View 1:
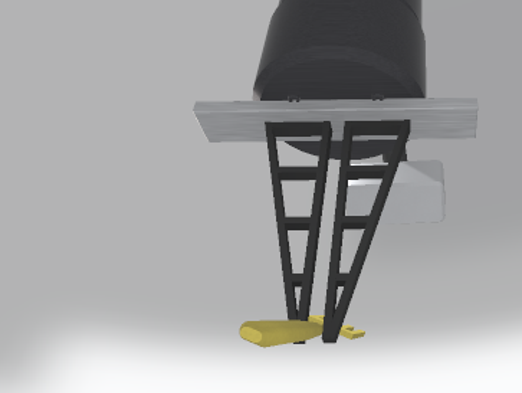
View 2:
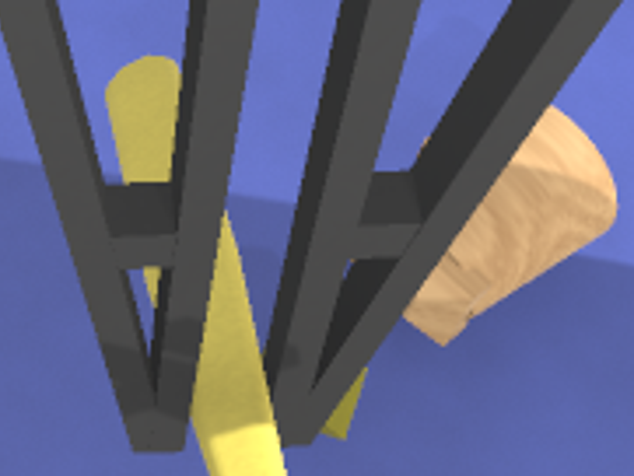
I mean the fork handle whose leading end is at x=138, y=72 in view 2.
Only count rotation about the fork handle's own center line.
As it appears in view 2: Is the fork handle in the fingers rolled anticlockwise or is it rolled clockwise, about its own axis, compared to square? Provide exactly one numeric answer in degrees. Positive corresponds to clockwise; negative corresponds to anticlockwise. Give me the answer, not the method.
-22

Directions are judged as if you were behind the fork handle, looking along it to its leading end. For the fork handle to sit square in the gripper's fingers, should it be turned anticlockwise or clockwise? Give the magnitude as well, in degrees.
Clockwise, 22°

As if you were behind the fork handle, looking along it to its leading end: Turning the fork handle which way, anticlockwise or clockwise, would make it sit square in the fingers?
Clockwise
